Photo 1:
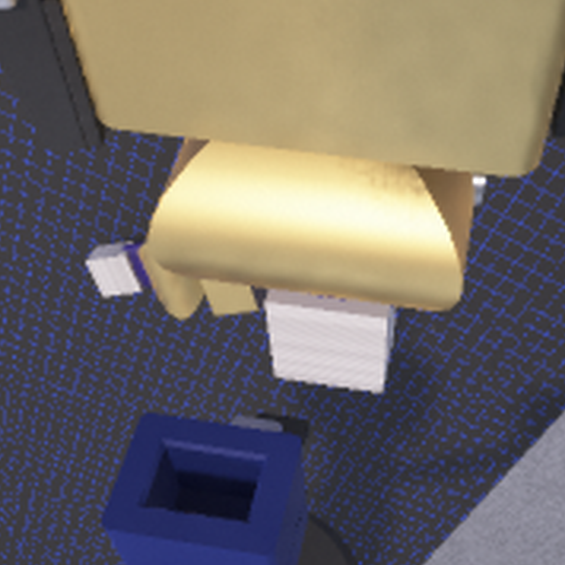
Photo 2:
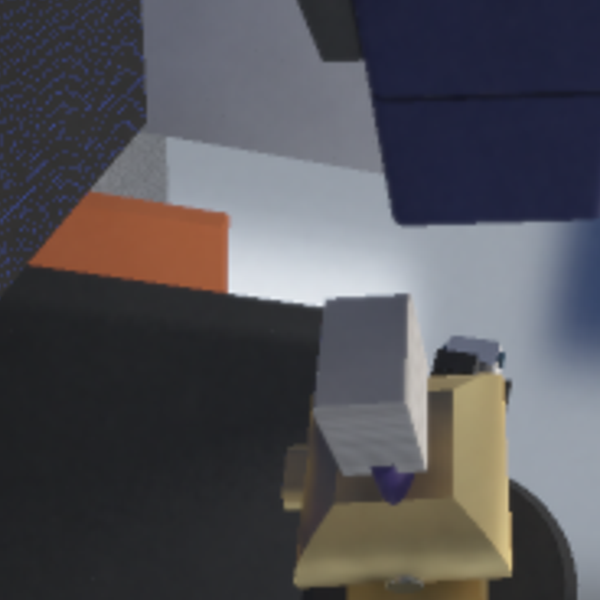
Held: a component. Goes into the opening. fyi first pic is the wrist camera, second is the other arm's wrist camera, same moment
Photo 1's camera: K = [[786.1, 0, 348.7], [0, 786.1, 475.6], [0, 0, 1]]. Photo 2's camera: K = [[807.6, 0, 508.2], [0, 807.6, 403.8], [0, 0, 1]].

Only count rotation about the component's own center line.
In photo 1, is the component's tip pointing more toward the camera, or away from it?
Away
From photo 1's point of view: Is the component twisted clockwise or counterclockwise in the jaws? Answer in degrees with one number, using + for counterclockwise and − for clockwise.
-12
